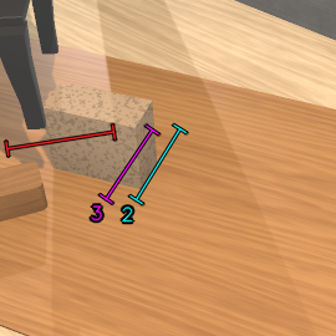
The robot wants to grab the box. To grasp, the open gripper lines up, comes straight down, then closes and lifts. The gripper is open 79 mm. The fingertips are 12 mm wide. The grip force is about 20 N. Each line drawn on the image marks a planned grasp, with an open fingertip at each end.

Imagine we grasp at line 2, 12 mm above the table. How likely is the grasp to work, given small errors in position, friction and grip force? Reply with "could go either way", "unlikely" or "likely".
unlikely
